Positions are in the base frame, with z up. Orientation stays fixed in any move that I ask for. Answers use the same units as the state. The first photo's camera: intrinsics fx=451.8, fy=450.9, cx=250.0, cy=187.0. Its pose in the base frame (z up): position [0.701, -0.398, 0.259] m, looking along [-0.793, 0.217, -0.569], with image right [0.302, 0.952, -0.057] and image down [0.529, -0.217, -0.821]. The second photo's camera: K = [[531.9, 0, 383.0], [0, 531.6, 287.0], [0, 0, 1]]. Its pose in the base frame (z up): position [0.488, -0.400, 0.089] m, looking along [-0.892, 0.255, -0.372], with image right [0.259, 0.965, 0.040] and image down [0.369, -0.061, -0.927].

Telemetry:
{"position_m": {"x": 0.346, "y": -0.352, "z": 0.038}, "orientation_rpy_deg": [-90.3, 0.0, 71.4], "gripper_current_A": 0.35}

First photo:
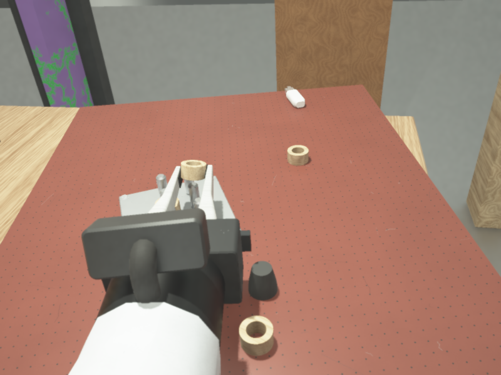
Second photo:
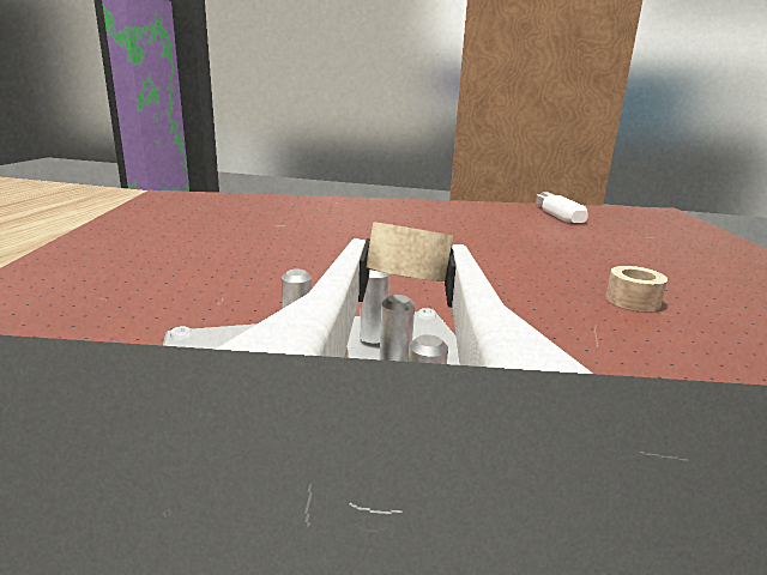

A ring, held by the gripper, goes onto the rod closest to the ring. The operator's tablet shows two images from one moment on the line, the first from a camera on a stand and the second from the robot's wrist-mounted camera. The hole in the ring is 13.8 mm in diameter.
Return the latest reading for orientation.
[-90.3, 0.0, 71.4]
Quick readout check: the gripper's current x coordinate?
0.346 m
